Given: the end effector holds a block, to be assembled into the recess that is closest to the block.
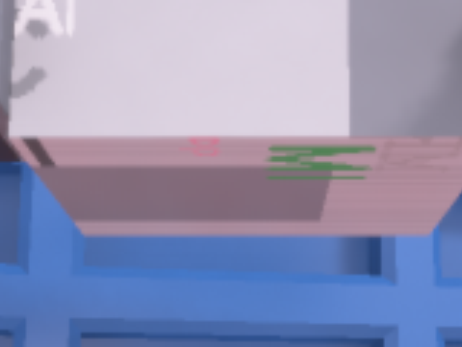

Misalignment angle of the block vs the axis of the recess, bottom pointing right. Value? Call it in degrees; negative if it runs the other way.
10
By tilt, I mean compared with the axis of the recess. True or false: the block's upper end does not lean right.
true
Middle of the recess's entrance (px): [238, 219]
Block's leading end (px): [256, 181]
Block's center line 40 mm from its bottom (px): [255, 87]
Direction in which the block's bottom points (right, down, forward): [0.00, 0.22, 0.98]
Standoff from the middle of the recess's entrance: 24 mm
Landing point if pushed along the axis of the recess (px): [231, 218]
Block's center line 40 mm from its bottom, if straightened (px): [320, 86]
